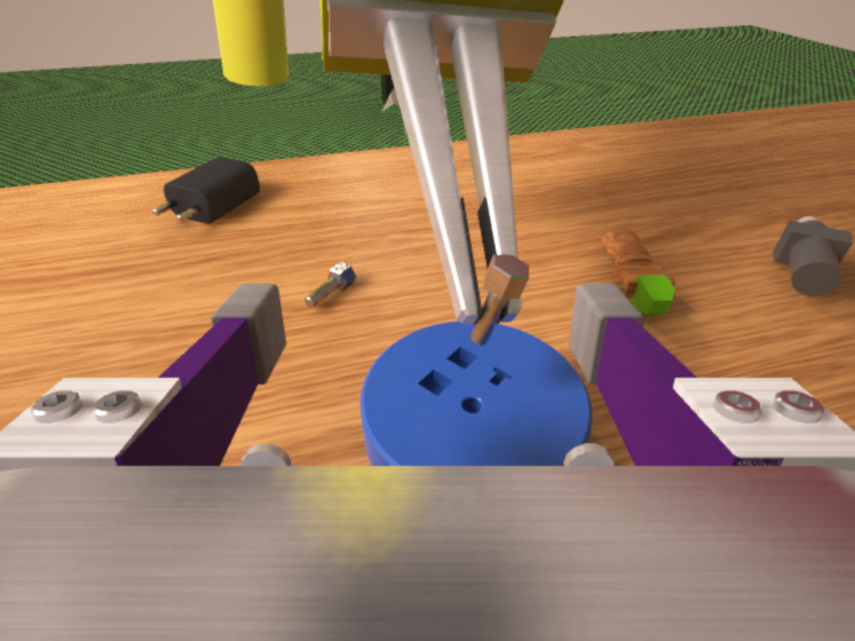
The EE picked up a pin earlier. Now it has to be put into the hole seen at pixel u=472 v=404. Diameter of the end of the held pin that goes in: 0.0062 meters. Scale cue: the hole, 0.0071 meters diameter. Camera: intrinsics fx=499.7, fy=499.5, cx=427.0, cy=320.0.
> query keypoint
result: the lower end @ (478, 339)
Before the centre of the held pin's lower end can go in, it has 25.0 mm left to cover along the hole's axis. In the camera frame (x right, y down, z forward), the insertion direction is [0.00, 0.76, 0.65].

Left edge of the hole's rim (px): (462, 403)
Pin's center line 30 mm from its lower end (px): (510, 266)
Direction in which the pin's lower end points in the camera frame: [-0.25, 0.74, 0.62]
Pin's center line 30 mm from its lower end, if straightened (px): (485, 264)
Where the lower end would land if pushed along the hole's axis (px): (474, 390)
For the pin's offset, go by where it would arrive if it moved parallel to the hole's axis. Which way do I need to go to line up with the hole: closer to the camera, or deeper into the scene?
Closer to the camera.
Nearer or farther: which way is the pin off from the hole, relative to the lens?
Farther
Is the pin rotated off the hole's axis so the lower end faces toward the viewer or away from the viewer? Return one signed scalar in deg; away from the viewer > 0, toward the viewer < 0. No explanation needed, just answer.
-2
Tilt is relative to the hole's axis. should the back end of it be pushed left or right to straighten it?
left
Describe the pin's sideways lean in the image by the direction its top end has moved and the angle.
Right, 14°
